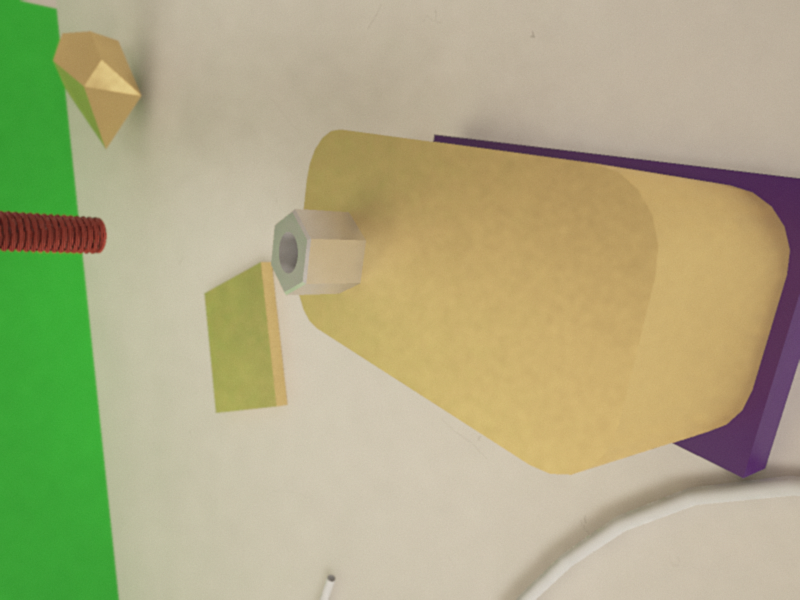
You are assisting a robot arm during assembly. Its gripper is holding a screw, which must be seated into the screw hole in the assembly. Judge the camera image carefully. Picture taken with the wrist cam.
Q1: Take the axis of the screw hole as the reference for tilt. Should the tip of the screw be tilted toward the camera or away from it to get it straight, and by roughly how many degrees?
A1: Toward the camera, 13°
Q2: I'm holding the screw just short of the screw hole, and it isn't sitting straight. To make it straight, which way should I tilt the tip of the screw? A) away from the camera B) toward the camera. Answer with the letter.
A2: B
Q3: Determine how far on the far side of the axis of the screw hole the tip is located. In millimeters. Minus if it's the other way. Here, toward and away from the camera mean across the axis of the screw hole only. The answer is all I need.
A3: 3.5
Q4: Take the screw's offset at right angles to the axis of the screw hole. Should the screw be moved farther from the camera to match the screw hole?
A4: No
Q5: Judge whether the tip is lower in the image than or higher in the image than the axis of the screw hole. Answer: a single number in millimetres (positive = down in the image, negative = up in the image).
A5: -1.9
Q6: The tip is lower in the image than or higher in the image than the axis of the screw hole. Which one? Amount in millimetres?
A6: Higher, 1.9 mm
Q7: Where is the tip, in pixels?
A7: (98, 235)
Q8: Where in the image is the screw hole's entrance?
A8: (288, 252)
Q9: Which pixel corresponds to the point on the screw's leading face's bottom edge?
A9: (99, 253)
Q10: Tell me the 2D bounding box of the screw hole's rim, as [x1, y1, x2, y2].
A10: [278, 231, 297, 273]
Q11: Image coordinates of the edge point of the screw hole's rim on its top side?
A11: (288, 231)
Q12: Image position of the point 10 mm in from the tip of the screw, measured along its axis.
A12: (15, 231)
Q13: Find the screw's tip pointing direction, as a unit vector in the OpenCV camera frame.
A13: [0.64, -0.03, 0.76]
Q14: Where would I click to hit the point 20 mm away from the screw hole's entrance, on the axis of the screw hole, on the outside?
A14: (153, 250)
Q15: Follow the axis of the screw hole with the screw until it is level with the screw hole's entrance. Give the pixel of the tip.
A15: (277, 240)
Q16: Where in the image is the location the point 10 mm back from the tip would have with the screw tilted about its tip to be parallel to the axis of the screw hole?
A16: (10, 233)
